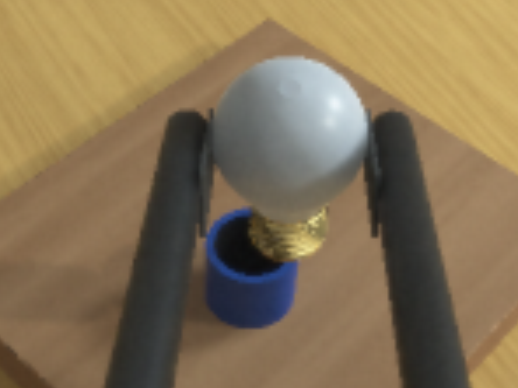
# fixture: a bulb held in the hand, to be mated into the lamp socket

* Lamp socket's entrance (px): [253, 244]
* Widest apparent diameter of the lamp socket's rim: 78 px
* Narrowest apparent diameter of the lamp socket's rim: 61 px
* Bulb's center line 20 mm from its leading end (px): [289, 157]

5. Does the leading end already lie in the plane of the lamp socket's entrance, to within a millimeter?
No
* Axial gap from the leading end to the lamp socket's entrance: 11.1 mm
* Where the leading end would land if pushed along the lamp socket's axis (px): [283, 273]

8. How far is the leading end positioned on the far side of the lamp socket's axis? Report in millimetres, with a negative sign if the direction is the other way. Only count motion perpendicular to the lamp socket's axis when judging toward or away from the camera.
-5.5

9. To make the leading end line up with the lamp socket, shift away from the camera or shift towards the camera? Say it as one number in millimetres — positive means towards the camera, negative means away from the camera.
-5.5

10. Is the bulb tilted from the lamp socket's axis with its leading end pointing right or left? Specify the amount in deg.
3° right

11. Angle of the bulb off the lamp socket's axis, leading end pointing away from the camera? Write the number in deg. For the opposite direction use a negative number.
9
